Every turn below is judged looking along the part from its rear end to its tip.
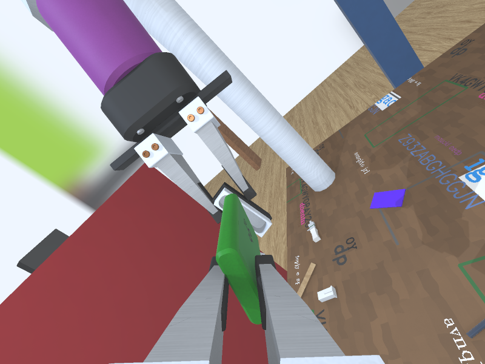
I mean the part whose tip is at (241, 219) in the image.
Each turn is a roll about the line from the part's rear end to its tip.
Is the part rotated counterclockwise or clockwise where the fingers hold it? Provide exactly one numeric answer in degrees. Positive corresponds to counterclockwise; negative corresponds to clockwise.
23
